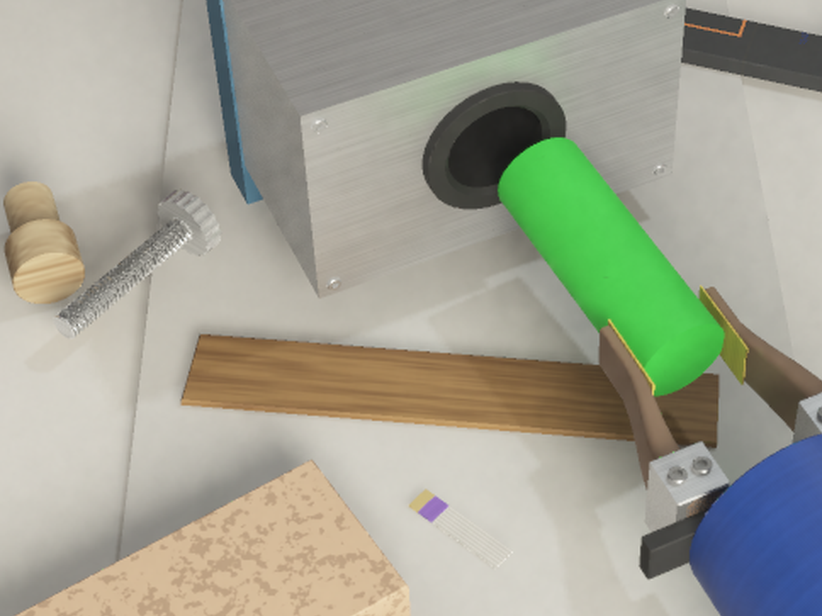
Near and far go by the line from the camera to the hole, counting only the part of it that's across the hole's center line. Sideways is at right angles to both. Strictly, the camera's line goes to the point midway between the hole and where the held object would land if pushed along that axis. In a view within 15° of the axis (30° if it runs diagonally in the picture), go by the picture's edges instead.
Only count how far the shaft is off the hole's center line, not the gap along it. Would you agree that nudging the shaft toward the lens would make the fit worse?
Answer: No

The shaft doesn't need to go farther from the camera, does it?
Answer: No, it doesn't.

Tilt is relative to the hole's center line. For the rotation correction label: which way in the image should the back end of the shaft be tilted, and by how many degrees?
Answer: Left, 2°

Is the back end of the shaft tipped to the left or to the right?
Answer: right

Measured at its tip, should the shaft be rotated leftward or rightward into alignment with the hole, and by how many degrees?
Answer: Rightward, 2°

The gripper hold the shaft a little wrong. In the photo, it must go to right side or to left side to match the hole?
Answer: Left side

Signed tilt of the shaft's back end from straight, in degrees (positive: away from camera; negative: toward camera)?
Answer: +5°

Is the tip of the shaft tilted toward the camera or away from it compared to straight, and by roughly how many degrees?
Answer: Toward the camera, 5°
